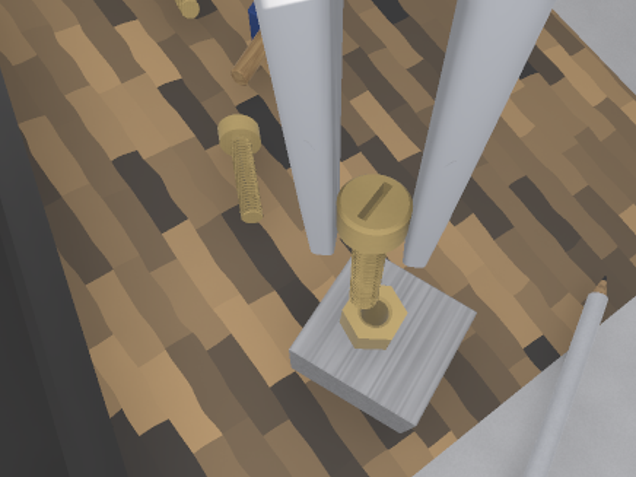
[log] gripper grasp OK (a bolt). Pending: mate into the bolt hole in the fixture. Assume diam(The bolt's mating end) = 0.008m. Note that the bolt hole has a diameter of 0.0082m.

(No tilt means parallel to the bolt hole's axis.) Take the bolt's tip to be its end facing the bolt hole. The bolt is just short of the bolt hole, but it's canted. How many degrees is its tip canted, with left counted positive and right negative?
-6°
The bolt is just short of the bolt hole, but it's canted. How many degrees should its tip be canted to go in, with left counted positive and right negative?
+6°
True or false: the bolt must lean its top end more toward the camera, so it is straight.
True
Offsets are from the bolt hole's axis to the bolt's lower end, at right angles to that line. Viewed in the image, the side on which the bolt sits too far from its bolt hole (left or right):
Left
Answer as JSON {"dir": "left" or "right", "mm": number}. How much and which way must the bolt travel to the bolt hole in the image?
{"dir": "right", "mm": 4}
